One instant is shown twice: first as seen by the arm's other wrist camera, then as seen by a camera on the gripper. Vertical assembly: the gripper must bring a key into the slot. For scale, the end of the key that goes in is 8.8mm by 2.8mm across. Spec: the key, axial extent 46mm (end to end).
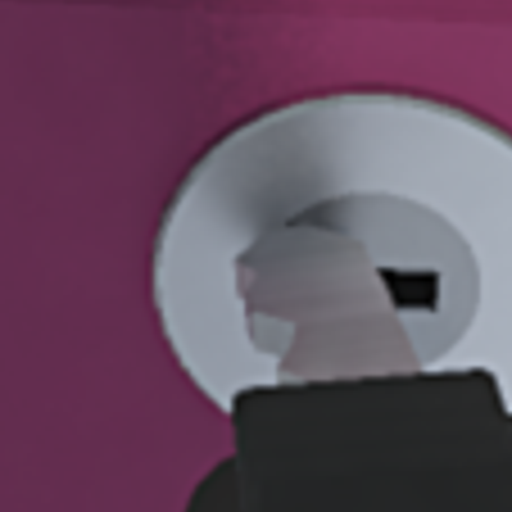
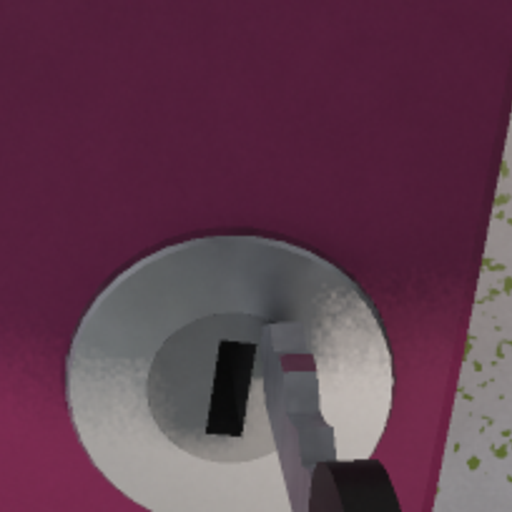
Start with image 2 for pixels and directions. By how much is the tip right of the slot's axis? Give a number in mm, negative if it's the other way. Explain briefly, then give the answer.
Tip at (277, 338), slot at (230, 388)
Gap along the axis ≈ 0.5 mm
Pushed straight in, it lands at (276, 335)
Its miss has a component of 55.0 px right
Scale that way ≈ 11.51 px/mm
Offset = 55.0 / 11.51 = 4.8 mm
Answer: 4.8
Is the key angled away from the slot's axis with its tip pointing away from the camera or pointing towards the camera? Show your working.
Tip at (277, 338)
10 mm back along its center line: (299, 420)
If it were straight, that would be at (291, 402)
The difference has a component of 20.0 px away from the camera
At about 11.03 px/mm, that's 20.0 / 11.03 = 1.8 mm
Its rear end leans asin(1.8 / 10) = 10° that way, so its tip points towards the camera
Answer: towards
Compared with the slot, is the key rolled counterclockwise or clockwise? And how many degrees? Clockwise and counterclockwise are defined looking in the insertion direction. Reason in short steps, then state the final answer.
Across its tip, its midline runs from (261, 339) to (293, 338)
Matched to the slot, that would run from (261, 337) to (293, 339)
So it's rolled about 7° counterclockwise
Answer: 7 degrees counterclockwise
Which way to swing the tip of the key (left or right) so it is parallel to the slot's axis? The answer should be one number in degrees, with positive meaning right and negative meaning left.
2
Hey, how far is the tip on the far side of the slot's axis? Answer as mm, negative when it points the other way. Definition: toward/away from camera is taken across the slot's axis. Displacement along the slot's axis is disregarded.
-4.3
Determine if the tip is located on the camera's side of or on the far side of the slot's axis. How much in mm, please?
4.3 mm to the camera's side
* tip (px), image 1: (288, 245)
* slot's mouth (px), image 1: (369, 286)
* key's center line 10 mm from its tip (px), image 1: (322, 329)
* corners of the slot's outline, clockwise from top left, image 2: (219, 339), (256, 343), (241, 437), (205, 433)
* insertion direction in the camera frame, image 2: [0.02, -0.25, 0.97]
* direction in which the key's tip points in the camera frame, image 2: [-0.05, -0.41, 0.91]
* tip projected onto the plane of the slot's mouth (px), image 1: (287, 241)
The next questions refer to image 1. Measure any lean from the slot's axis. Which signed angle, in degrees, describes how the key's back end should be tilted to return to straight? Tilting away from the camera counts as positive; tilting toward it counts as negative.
+4°
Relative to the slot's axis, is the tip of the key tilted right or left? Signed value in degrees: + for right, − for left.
-10
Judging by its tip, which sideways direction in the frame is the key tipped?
Left
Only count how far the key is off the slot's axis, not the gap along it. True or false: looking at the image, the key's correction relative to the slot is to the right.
True
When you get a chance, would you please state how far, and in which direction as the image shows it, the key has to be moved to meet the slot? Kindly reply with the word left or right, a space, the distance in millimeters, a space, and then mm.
right 5.0 mm
